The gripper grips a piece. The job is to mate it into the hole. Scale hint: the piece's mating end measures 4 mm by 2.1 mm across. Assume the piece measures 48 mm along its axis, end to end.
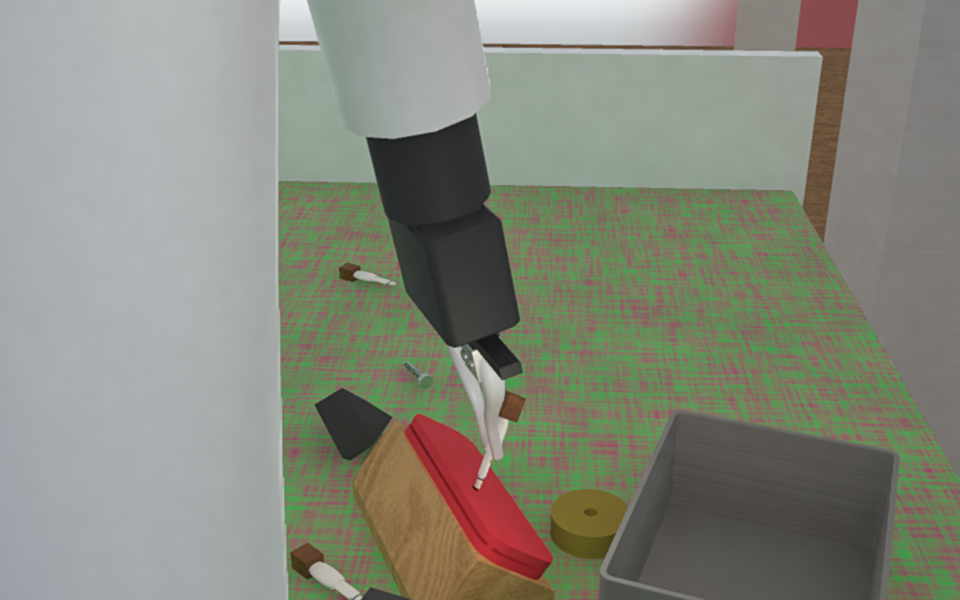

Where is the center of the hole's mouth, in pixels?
(474, 488)
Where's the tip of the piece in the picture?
(477, 487)
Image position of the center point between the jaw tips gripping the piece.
(492, 451)
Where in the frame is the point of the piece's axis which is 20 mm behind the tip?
(491, 448)
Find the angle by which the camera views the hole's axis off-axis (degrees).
74
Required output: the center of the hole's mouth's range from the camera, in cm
53.7 cm
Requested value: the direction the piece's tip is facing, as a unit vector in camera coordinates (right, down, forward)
[-0.35, 0.93, -0.03]
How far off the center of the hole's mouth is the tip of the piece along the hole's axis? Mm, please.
0.7 mm
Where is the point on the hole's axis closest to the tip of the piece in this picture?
(475, 487)
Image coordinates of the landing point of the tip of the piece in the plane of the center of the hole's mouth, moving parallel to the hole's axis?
(476, 488)
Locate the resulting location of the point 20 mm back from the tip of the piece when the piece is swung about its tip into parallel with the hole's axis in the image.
(500, 454)
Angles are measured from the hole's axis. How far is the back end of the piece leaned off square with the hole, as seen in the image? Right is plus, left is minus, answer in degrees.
-15°
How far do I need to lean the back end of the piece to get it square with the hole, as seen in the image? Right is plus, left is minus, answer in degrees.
15°
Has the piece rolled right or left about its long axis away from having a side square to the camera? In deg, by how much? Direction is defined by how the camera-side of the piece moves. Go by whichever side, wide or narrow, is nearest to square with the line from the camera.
Hard to tell from this view: probably between 25 degrees right and 80 degrees right. I'd look again from closer, or from another side.
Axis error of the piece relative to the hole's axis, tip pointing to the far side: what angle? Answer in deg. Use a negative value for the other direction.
-9
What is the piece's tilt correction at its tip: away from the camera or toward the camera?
The tip needs 9° away from the camera.
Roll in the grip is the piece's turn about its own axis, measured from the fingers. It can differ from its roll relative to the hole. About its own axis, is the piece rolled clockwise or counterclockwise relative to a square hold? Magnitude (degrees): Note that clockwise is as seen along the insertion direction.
Unclear from this view: probably between 48 degrees clockwise and 7 degrees counterclockwise. I'd look again from closer, or from another side.
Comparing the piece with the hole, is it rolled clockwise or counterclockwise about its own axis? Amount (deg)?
Unclear from this view: probably between 26 degrees clockwise and 30 degrees counterclockwise. A closer look or another angle would help.
